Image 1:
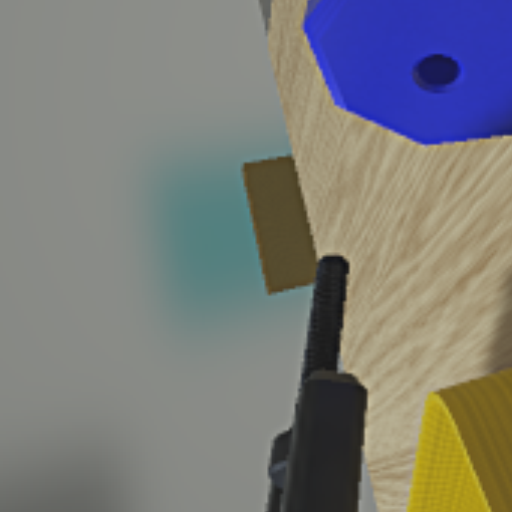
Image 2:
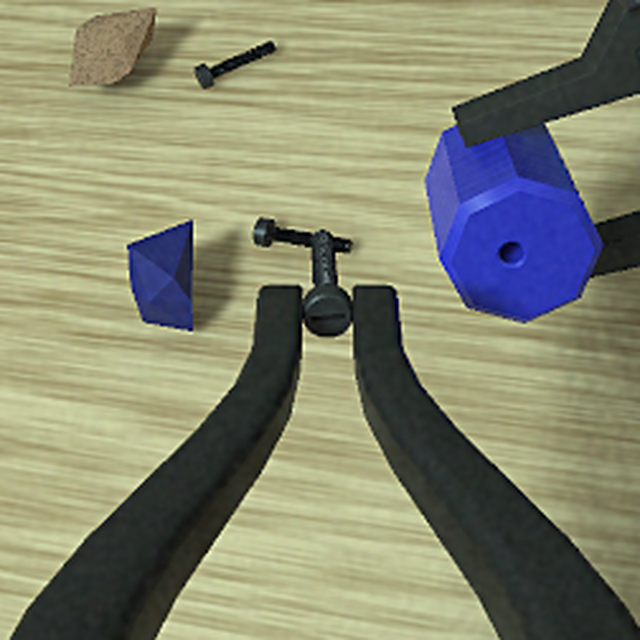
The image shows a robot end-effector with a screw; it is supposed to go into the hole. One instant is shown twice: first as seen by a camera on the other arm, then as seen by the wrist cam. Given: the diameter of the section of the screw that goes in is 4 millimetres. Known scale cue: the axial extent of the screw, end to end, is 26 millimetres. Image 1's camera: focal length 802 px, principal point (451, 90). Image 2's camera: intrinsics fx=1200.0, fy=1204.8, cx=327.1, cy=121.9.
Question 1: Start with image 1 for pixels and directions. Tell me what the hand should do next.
Swing the screw's back end 2 degrees away from the camera, pivoting on its tip. Shift the screw 9.3 mm right and 31.4 mm toward the camera. Then guide it straight in.

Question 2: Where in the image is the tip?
(333, 263)

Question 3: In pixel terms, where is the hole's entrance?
(438, 74)

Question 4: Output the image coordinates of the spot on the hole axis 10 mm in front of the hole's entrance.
(436, 150)

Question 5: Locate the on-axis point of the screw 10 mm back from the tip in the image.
(324, 336)

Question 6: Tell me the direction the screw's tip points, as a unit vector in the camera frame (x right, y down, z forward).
[0.00, -0.67, 0.74]

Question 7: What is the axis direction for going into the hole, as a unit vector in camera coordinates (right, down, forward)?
[0.01, -0.70, 0.72]

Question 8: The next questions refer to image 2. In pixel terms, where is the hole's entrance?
(512, 254)

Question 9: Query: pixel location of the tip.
(322, 239)

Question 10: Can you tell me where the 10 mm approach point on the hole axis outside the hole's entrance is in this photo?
(520, 282)

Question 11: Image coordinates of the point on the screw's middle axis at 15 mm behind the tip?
(325, 282)

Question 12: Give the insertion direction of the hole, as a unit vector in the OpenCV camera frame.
[0.00, -0.36, 0.93]

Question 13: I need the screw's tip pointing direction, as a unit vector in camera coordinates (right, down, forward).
[-0.04, -0.36, 0.93]

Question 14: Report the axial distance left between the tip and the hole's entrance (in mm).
1.8

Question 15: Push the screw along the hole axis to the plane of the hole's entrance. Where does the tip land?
(322, 235)

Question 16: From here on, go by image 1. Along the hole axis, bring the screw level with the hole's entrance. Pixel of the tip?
(335, 250)

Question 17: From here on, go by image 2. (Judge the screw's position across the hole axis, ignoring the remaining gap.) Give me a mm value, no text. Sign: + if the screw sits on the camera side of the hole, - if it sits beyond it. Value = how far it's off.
9.0
